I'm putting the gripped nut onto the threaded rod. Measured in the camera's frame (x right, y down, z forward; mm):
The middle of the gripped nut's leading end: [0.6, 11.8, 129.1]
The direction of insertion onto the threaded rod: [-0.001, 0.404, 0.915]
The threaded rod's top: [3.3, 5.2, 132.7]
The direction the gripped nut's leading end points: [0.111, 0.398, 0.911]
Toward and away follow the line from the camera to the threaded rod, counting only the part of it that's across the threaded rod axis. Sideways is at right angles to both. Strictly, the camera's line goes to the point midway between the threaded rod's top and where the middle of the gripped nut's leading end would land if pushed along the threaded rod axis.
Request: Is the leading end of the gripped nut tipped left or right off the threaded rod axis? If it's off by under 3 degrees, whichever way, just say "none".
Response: right
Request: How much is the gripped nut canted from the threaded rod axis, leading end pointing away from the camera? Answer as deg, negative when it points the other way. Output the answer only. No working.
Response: 0.5
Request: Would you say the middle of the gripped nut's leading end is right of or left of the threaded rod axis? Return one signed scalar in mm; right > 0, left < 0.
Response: -2.3
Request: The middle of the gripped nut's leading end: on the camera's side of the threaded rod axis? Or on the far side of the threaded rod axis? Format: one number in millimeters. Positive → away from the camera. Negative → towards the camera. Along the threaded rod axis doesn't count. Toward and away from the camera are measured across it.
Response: -7.6
